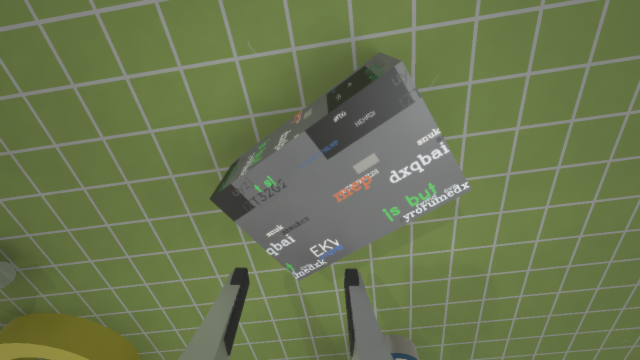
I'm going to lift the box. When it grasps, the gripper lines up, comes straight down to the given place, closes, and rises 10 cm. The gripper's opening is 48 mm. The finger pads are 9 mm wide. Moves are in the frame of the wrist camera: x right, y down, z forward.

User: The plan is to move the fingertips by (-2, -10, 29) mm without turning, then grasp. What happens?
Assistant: It slips out as the fingers close.
